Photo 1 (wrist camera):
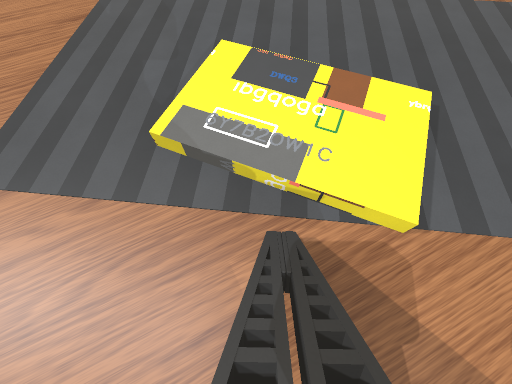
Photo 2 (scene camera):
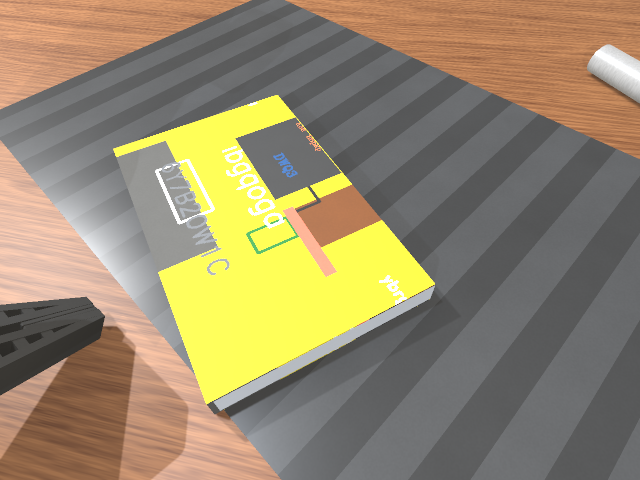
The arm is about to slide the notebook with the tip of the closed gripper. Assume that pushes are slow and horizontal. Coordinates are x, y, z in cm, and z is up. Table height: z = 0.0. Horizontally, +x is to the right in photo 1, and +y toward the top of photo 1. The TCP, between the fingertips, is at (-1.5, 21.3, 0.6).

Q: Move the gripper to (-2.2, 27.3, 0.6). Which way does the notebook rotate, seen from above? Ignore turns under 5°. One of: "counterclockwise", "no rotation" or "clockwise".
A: clockwise

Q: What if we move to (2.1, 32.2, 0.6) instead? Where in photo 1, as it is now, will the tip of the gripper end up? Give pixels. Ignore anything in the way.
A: (328, 76)
